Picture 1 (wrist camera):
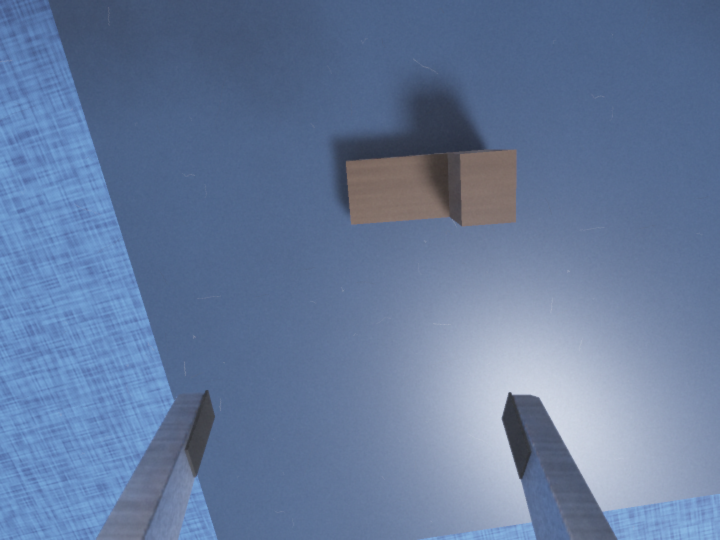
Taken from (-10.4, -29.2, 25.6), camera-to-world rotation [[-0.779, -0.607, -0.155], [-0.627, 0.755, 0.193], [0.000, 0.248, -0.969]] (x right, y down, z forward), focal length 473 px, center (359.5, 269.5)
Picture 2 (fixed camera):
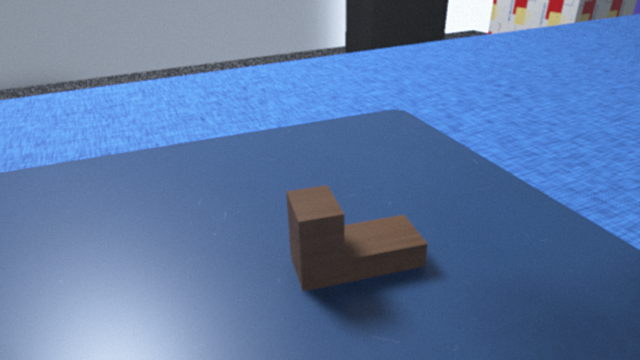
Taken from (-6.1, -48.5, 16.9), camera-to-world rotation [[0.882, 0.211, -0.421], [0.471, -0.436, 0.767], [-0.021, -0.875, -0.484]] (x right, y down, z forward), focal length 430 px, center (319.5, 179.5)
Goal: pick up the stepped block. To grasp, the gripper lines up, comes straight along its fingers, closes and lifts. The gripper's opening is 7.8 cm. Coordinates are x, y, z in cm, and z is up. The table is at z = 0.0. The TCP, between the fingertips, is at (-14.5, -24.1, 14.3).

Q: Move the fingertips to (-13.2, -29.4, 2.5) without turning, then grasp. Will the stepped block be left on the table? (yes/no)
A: yes

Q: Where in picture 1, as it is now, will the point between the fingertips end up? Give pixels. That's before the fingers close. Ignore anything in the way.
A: (408, 184)
